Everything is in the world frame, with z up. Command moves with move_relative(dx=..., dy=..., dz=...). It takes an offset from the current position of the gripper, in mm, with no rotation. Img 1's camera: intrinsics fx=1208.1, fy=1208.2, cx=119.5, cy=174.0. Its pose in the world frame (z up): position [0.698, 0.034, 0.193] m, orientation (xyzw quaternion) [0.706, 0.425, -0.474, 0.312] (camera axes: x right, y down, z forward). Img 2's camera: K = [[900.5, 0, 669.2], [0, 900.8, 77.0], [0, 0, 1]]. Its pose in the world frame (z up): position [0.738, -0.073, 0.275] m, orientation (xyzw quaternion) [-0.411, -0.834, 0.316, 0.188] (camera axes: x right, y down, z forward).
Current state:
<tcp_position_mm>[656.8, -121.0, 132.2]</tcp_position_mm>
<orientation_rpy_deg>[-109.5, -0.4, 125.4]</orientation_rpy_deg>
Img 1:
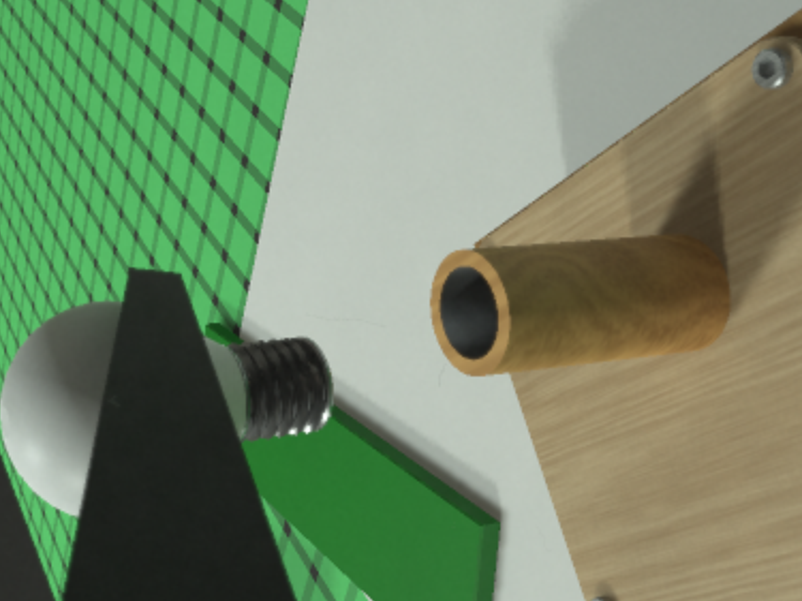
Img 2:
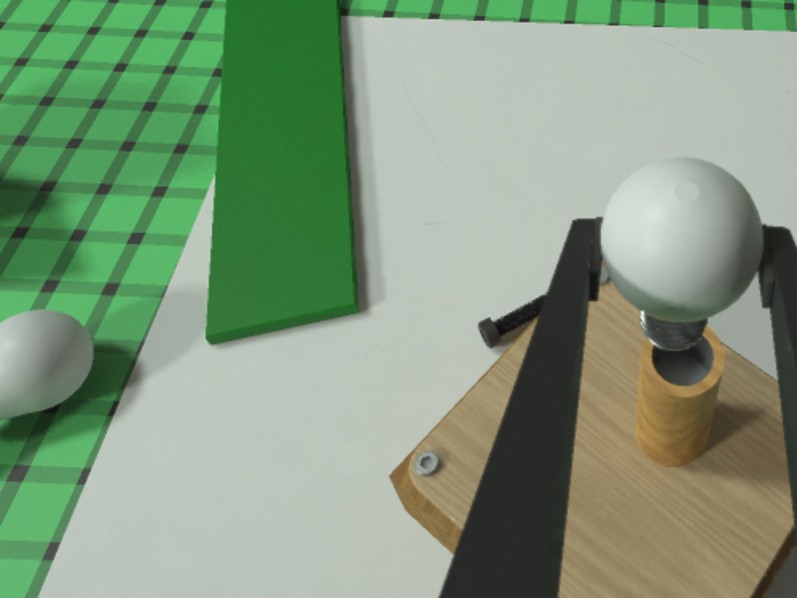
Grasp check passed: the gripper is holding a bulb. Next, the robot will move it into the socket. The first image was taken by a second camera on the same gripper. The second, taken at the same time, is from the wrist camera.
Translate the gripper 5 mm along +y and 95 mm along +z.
move_relative(dx=0.0, dy=5.0, dz=95.0)
